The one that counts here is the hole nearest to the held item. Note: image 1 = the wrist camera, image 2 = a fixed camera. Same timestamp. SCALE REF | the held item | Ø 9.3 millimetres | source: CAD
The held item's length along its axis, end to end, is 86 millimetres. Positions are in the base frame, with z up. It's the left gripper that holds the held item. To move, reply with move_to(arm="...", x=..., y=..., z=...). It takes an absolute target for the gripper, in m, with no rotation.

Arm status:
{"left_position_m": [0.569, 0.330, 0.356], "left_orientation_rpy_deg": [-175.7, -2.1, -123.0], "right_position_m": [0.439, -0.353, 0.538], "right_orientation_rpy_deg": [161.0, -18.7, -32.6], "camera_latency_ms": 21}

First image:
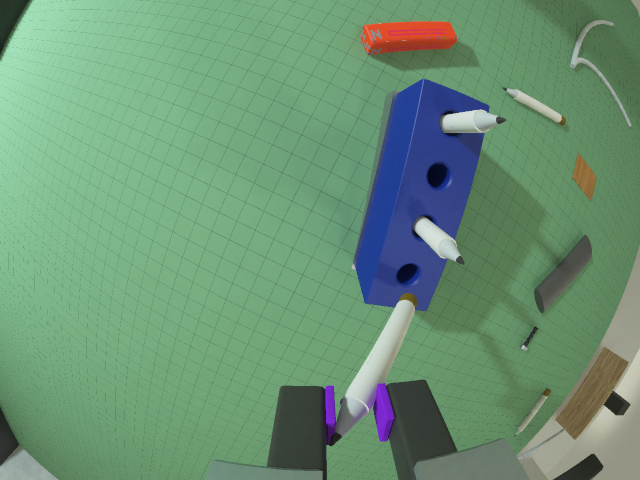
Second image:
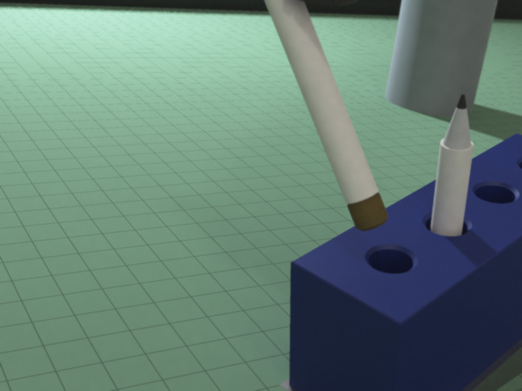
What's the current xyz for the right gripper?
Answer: [0.439, -0.353, 0.538]

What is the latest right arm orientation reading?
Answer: [161.0, -18.7, -32.6]
